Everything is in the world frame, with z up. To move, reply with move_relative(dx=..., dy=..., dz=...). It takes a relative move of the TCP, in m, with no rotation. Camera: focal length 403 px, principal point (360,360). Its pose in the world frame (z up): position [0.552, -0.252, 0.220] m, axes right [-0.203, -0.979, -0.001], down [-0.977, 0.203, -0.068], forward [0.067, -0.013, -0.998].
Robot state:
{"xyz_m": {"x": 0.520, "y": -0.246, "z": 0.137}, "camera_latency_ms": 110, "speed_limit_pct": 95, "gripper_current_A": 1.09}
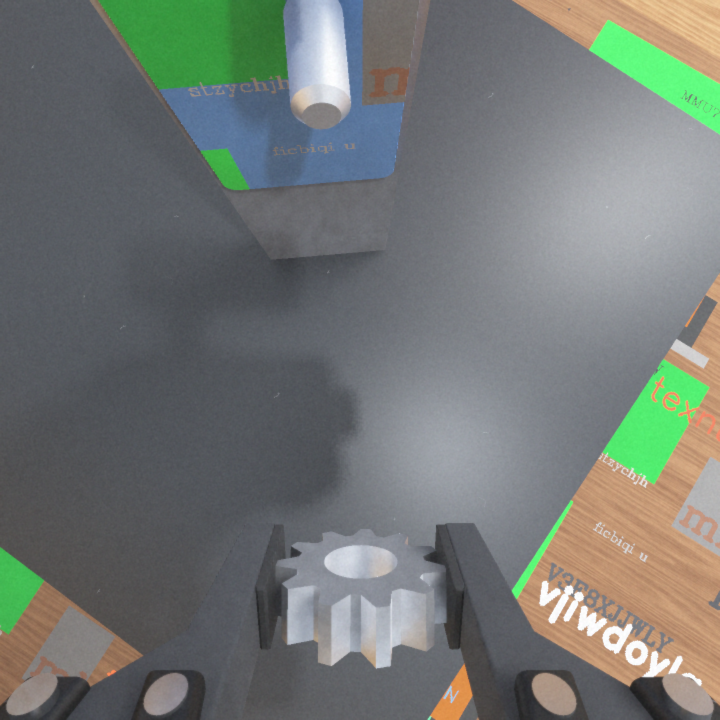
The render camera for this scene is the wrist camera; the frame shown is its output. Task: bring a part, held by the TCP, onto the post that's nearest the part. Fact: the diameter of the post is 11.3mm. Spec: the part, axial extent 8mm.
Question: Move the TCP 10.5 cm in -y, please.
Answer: move_relative(dx=0.000, dy=-0.105, dz=0.000)

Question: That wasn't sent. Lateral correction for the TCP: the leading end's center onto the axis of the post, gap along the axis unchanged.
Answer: move_relative(dx=0.000, dy=0.000, dz=0.003)
